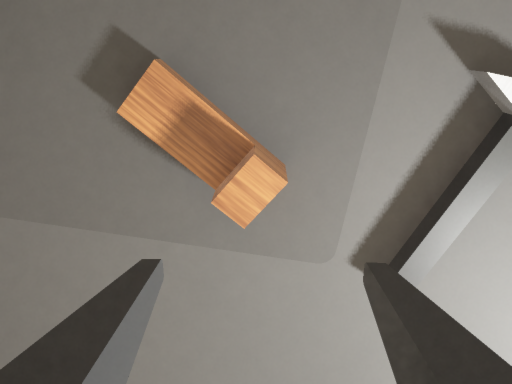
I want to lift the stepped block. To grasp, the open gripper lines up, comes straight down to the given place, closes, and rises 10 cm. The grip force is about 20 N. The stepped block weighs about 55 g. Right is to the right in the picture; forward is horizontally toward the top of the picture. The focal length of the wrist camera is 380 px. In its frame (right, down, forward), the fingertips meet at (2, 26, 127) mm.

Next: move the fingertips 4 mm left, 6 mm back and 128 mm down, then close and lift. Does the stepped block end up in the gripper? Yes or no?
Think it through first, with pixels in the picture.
Open fingertips: (207, 169) and (309, 170)
Their height above the table: 19 mm
Way in: clear.
The fingers overlap it by 19 mm from their tips.
Width at the pads: 38 mm
Once gripped, the pads press on it about 10° from head-on.
Weight: about 55 g
Center of mass: (217, 152), 30 mm horizontally from the middle of where it's gripped
The pads can hold that.
Answer: Yes

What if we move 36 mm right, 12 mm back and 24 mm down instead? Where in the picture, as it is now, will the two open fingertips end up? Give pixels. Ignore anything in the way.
(270, 262) and (437, 264)

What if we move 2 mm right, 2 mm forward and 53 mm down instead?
(195, 201) and (340, 203)
